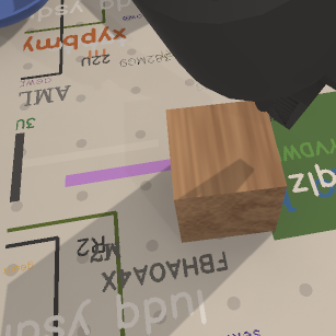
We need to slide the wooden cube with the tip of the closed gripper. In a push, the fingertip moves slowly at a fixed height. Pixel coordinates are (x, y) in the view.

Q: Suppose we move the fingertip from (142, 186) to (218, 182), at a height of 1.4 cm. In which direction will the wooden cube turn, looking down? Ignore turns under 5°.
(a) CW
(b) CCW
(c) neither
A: c
